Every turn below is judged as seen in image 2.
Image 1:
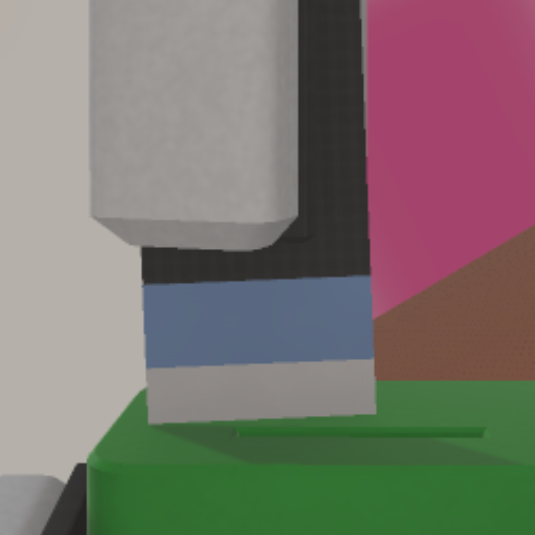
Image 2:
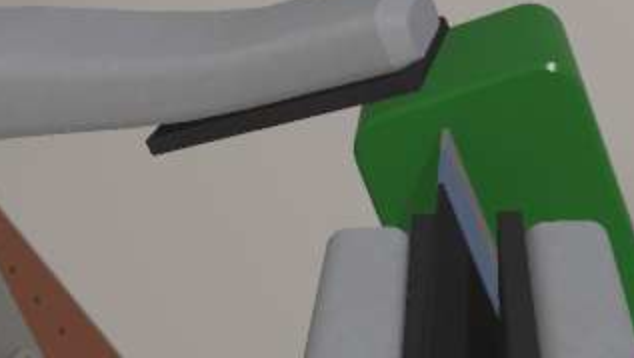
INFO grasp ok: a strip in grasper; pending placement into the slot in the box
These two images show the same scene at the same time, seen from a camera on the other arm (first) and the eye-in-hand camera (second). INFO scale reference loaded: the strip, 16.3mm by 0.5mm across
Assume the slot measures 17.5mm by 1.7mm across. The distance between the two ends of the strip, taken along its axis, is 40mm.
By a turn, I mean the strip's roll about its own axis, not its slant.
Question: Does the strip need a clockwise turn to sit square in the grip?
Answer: Yes
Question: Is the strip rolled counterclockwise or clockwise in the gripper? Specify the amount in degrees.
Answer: 19° counterclockwise
